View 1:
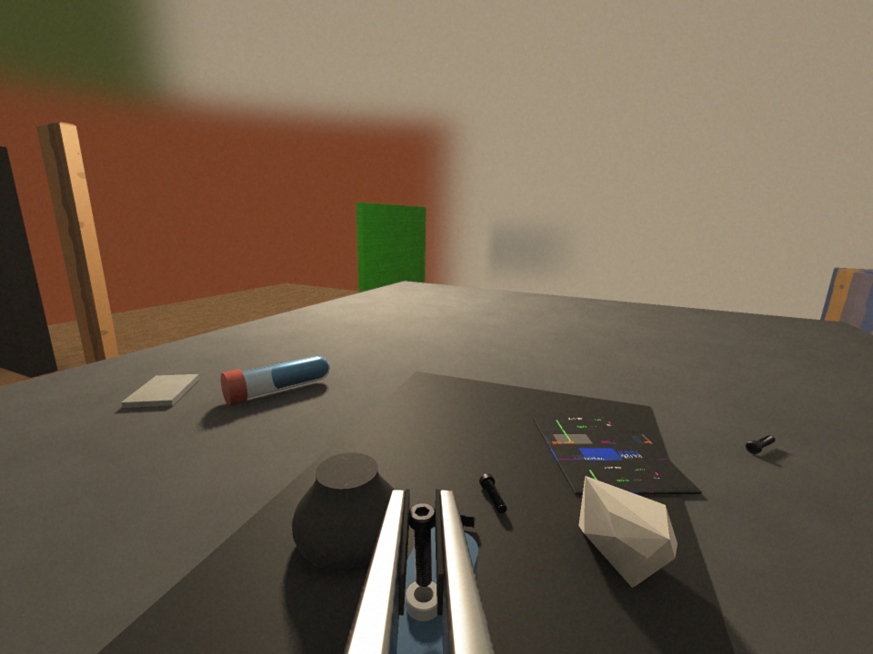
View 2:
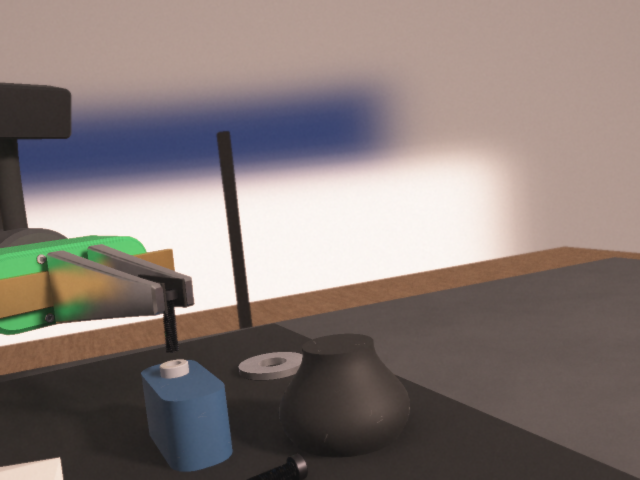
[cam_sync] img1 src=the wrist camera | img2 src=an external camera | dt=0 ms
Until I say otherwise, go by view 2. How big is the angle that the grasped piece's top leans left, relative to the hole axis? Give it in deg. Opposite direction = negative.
-2

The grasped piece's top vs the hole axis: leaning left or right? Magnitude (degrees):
right, 2°

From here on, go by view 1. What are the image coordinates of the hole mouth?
(423, 593)

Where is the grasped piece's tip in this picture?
(423, 580)

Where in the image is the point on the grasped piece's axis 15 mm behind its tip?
(422, 544)

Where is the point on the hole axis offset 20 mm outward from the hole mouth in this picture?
(424, 547)

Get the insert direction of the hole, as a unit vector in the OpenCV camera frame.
[-0.02, 0.97, 0.26]

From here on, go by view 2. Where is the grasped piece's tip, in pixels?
(172, 351)

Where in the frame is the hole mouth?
(173, 363)

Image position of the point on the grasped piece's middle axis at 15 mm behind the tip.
(169, 318)

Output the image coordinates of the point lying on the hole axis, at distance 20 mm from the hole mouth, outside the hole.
(168, 320)

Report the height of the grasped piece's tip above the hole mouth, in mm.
6 mm

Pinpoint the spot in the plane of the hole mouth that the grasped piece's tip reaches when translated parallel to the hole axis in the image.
(174, 363)

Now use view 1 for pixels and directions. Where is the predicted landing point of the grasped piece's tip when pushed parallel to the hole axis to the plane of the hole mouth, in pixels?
(423, 593)

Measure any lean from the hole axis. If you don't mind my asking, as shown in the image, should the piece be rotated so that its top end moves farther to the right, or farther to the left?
Its top end should move 2° farther to the right.
